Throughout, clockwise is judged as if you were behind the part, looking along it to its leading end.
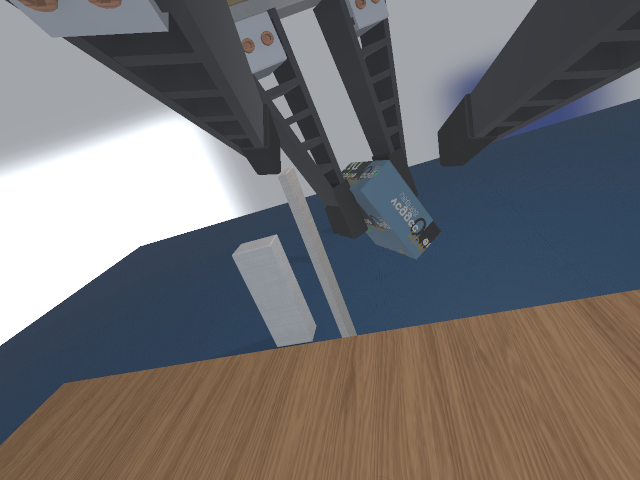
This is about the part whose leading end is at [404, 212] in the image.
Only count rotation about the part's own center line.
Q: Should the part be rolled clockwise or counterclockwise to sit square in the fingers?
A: counterclockwise
